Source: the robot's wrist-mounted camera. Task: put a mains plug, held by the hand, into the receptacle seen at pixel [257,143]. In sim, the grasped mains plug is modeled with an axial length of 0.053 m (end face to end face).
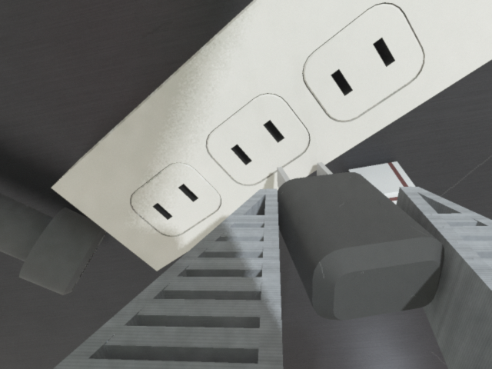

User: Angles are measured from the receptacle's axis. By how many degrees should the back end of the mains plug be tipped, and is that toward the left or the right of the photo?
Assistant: 11°, toward the left.
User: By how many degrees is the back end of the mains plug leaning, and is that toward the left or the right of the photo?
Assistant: 11°, toward the right.
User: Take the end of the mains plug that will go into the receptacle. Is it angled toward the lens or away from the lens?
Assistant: Away from the lens
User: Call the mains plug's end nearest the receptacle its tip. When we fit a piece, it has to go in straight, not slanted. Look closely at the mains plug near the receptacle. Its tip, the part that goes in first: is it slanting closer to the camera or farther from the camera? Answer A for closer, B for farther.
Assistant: B
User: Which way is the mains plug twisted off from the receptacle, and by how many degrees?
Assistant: Clockwise, 36°
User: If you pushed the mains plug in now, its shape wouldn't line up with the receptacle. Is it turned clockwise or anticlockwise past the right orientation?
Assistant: It's turned clockwise past it.
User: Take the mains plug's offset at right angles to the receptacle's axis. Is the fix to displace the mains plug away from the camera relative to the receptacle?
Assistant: No
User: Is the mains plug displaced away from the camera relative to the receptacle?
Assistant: Yes
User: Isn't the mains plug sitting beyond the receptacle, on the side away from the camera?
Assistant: Yes
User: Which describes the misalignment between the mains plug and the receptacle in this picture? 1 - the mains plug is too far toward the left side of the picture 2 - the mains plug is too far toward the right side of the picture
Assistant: 2
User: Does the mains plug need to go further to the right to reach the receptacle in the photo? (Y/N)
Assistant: N
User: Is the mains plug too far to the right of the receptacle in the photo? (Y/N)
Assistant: Y
